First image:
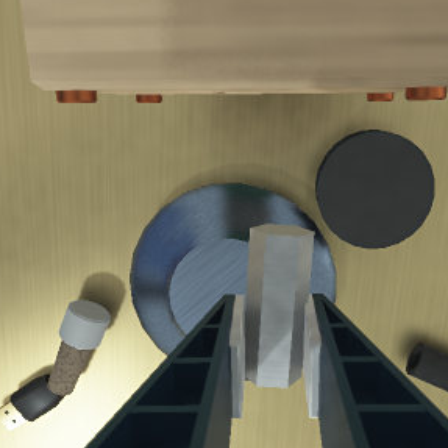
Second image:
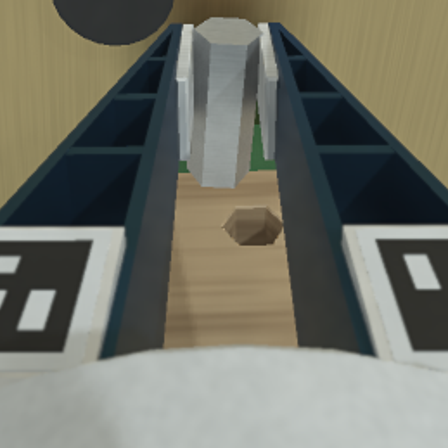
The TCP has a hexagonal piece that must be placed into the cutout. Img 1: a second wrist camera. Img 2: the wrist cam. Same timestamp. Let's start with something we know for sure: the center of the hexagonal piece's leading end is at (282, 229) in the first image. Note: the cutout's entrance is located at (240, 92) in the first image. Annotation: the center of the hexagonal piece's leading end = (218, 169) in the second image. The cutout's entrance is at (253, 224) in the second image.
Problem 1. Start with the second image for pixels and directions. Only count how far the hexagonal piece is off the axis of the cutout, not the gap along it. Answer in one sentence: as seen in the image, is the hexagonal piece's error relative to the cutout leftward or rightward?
Its error is leftward.

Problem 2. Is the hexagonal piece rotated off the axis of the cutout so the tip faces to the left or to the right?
Left

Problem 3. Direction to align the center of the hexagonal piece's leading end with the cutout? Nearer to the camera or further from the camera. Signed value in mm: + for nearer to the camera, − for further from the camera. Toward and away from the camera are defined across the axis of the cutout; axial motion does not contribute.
-14.9

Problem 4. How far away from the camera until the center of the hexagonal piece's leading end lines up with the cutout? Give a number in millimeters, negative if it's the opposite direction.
14.9
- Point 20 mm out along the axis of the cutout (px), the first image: (242, 181)
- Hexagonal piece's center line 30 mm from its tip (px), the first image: (273, 356)
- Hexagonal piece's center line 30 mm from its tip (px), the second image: (227, 52)
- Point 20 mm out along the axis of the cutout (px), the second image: (254, 162)
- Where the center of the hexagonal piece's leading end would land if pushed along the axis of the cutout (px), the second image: (218, 266)
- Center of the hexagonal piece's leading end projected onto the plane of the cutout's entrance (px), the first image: (282, 91)
